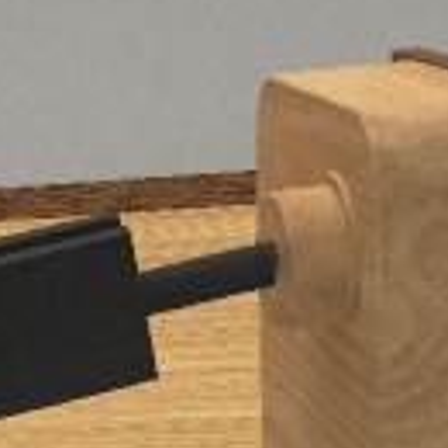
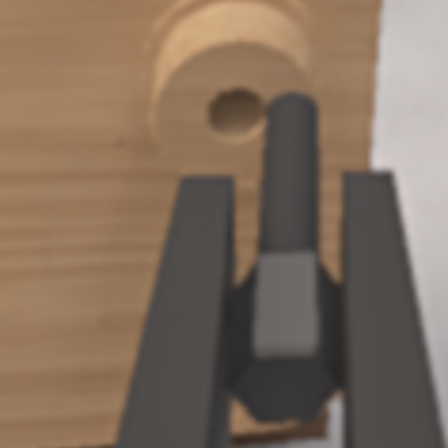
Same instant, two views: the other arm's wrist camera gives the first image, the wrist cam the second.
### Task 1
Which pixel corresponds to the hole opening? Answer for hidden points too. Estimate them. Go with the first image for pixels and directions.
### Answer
(272, 262)

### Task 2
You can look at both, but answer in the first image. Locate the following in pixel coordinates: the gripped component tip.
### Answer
(269, 263)

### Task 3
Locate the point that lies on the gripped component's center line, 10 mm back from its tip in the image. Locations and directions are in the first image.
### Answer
(203, 279)

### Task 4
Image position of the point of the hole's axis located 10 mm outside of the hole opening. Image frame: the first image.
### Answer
(208, 269)

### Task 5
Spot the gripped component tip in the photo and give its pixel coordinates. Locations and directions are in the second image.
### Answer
(292, 113)

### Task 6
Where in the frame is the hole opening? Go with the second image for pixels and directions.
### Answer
(235, 114)

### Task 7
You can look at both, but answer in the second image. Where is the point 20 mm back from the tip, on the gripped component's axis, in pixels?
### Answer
(288, 258)

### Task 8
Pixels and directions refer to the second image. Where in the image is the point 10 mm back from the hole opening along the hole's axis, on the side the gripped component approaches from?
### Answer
(237, 169)

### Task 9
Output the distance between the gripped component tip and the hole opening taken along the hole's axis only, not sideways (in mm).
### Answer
2

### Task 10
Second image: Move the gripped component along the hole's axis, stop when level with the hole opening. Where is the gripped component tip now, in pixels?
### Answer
(290, 102)

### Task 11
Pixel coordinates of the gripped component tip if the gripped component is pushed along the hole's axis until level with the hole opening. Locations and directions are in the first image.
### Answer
(284, 262)

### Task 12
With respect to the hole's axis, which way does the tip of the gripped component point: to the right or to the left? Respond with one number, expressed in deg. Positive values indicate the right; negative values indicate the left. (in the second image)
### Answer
5.5

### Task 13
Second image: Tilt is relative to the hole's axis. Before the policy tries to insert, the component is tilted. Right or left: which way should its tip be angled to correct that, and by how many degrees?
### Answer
Left, 5.5 degrees

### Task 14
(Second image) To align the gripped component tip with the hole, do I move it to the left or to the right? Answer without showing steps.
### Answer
left

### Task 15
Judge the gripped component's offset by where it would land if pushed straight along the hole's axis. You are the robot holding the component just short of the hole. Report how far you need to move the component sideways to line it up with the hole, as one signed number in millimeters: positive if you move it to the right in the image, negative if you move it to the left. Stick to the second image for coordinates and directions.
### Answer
-7 mm

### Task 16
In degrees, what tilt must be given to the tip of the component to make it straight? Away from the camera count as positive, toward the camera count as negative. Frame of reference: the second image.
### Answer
+7.4°
